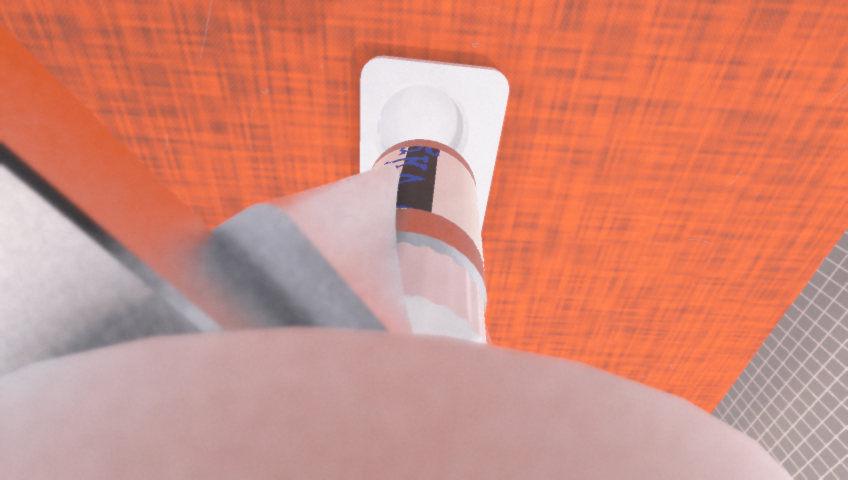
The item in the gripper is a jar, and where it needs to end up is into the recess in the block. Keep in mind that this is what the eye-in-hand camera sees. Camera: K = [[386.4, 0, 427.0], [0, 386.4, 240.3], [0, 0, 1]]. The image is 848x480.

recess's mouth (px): x=420, y=132
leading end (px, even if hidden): x=422, y=189
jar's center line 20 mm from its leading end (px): x=416, y=225
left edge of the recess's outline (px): x=377, y=130
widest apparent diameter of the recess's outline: 88 px
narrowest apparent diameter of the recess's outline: 87 px
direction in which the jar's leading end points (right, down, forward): [0.06, -0.55, 0.83]
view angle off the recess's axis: 16°
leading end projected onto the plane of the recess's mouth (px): x=424, y=124
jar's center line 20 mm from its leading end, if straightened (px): x=421, y=222
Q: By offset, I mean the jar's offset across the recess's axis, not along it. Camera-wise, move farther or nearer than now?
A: Farther
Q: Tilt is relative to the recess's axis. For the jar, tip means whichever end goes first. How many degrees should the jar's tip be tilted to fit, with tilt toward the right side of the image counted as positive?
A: -4°
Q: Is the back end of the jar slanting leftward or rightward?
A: It slants leftward.
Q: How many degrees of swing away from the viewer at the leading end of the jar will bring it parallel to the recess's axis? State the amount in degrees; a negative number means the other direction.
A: +2
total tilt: 4°
